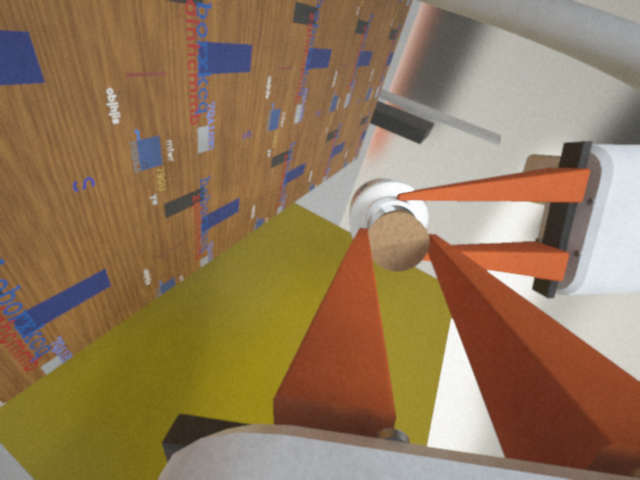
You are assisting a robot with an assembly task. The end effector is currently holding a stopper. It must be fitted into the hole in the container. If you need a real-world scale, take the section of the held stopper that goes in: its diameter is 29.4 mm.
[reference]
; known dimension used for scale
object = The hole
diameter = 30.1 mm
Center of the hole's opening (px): (393, 228)
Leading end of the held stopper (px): (396, 232)
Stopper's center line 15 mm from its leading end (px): (396, 239)
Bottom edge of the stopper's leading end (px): (395, 254)
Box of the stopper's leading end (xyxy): [373, 209, 420, 254]
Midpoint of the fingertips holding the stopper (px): (396, 236)
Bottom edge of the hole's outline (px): (392, 251)
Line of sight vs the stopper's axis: 13°
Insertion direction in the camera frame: [0.11, -0.24, 0.97]
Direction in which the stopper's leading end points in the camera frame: [0.24, -0.25, 0.94]
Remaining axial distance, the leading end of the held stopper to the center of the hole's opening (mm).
Can't tell exactly from nearly end-on: roughly 0 to 19 mm. A side view would settle it.
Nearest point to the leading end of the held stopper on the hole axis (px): (396, 232)
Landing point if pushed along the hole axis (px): (393, 228)
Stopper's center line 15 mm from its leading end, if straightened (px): (400, 238)
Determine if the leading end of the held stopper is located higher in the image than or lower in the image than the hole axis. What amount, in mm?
0.0 mm
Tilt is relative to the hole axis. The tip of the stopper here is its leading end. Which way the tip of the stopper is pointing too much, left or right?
It points too much to the right.
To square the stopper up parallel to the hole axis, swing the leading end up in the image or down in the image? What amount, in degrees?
1° down
